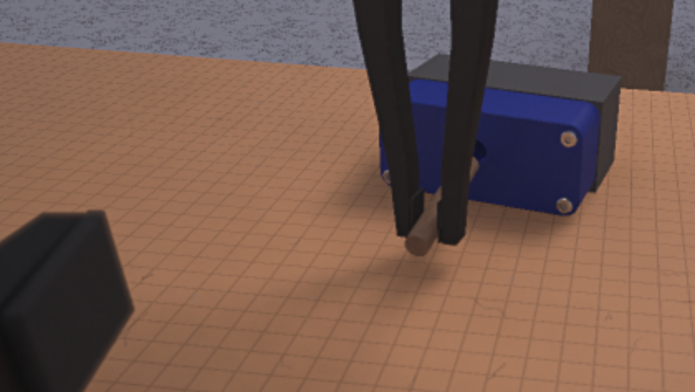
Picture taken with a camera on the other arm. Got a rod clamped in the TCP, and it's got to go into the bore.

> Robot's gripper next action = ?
Swing the rod's tail end 10 degrees up in the image, pivoting on its leading end. Move the rod 1 mm left and 1 mm up in the image. Then slide it straight in.

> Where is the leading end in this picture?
(468, 164)

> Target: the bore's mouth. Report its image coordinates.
(475, 150)

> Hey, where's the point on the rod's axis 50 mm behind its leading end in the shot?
(420, 240)

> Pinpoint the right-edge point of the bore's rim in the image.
(485, 152)

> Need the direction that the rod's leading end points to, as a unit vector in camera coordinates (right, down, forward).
[0.26, -0.56, 0.78]

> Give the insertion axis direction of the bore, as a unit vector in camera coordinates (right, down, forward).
[0.28, -0.40, 0.87]

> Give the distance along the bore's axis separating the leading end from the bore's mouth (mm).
11 mm

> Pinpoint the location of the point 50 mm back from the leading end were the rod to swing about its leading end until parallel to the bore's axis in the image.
(415, 217)

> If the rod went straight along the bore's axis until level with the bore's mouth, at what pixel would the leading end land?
(478, 153)

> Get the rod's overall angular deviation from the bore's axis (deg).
10 degrees
